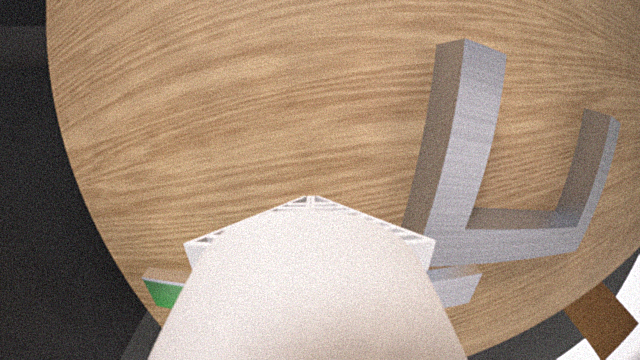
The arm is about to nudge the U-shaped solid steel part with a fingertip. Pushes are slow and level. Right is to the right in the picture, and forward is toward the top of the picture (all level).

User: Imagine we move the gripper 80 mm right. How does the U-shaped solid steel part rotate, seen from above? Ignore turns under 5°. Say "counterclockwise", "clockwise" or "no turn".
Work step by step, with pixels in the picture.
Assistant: The push goes from (311, 208) to (466, 203).
In the picture, it goes mostly right.
The center of mass is at (531, 196).
The push's line passes through the center of mass.
Pushing right, through the center of mass, slides it with almost no turn.
Answer: no turn
